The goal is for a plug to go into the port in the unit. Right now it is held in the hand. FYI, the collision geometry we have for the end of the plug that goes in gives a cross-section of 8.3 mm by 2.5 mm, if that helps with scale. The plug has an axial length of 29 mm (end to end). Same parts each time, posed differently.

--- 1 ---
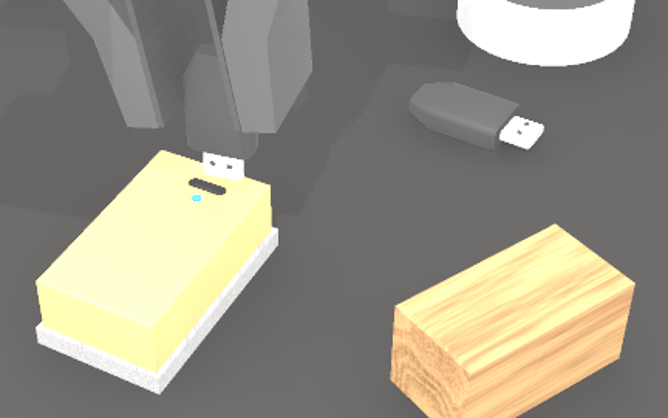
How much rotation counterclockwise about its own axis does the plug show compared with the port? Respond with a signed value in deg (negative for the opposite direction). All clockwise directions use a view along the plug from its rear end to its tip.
9
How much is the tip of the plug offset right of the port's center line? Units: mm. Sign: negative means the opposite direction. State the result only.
3.4
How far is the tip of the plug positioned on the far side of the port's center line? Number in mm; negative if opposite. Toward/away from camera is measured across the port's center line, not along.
-2.3
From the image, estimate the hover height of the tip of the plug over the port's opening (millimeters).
4.9 mm

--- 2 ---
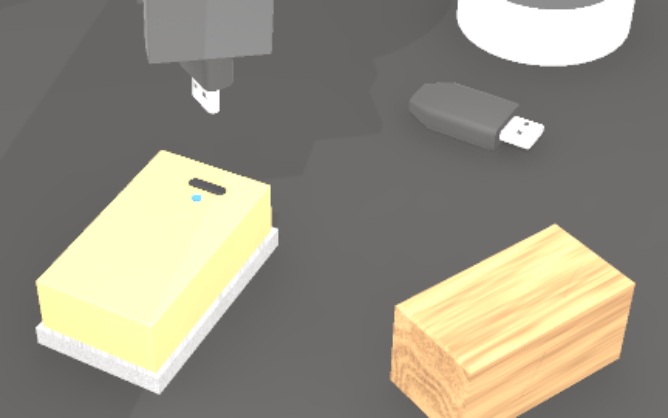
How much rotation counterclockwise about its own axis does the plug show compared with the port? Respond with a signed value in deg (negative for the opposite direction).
-32
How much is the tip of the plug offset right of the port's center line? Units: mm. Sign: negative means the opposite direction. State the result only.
0.6
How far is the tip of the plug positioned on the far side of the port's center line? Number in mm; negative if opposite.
-1.2
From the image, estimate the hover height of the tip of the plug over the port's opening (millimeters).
21.8 mm

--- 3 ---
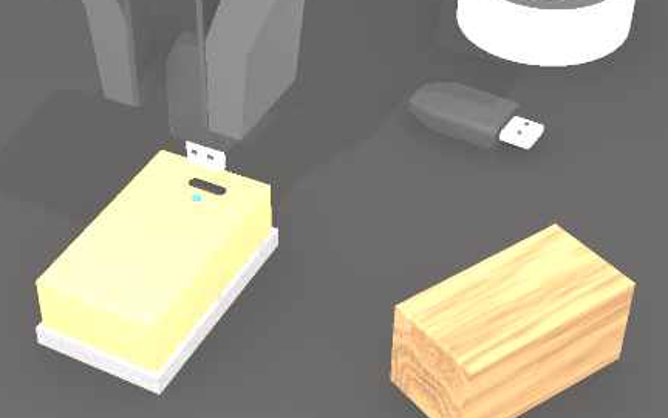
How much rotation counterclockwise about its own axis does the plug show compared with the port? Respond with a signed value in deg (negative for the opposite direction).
0
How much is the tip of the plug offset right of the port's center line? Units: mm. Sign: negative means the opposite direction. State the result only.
0.0
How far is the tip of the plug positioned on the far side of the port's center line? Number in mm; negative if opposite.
0.0
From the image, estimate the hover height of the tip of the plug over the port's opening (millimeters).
5.8 mm

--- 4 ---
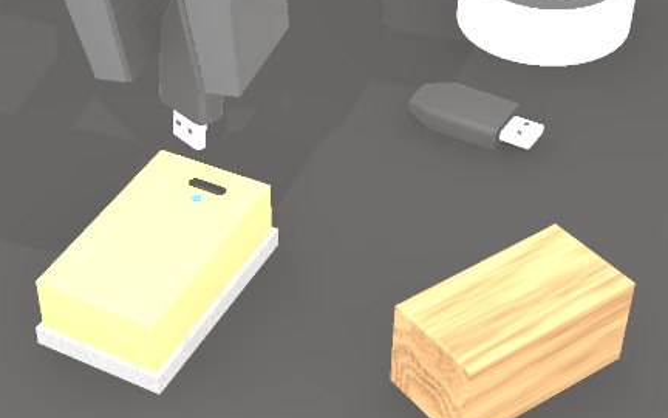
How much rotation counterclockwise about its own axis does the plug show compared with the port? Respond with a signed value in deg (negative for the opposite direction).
-21
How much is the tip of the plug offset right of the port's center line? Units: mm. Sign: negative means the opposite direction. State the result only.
-3.1
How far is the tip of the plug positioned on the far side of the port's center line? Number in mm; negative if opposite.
-8.3
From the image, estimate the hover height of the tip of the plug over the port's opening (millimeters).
18.5 mm

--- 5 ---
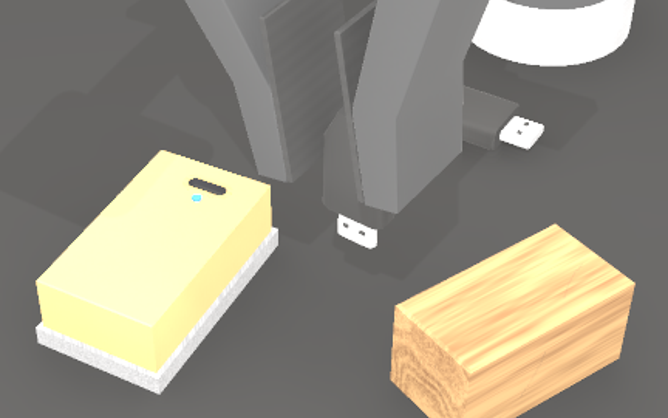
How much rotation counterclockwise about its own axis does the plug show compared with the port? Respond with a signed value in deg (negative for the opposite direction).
-8
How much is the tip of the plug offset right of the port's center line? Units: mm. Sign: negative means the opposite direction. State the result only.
29.2
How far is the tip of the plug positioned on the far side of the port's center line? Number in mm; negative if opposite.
-16.2
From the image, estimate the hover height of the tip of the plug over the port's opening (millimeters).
0.1 mm
